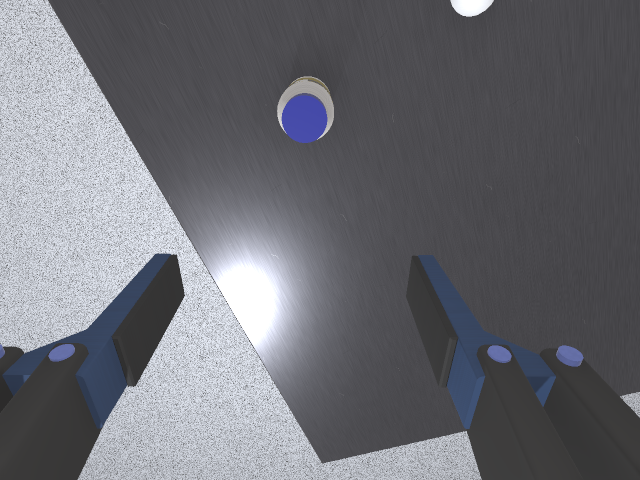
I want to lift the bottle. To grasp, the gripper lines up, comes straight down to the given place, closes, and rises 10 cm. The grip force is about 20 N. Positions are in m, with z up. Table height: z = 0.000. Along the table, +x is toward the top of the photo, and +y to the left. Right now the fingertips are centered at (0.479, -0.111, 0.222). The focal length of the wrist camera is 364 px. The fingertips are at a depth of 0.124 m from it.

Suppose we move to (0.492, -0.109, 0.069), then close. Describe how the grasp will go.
It slips out of the fingers as they lift.

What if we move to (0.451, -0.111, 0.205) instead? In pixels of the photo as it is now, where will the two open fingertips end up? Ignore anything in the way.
(206, 311) and (392, 312)

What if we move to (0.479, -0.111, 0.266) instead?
(117, 380) and (451, 381)

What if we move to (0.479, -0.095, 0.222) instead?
(133, 275) and (360, 276)

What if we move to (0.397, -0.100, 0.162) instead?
(221, 338) and (352, 338)

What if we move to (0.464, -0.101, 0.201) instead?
(180, 280) and (367, 281)

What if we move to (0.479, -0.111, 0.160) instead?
(223, 206) and (380, 207)

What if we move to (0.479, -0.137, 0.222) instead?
(257, 274) and (483, 276)

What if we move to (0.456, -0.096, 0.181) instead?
(188, 270) and (352, 271)
